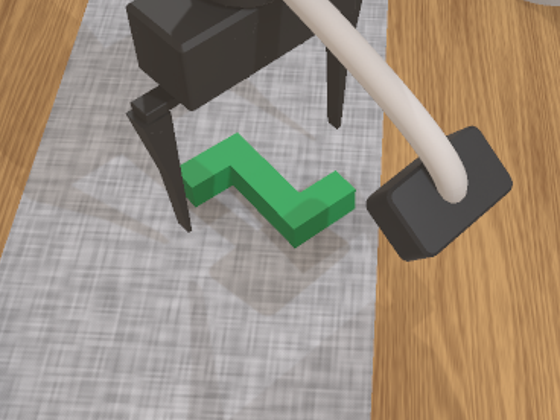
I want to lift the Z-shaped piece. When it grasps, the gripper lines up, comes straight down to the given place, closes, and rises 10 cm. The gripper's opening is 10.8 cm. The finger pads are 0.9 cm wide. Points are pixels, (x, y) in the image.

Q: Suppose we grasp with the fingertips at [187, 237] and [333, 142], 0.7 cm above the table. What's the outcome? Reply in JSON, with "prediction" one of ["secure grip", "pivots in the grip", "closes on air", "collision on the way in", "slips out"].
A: {"prediction": "secure grip"}
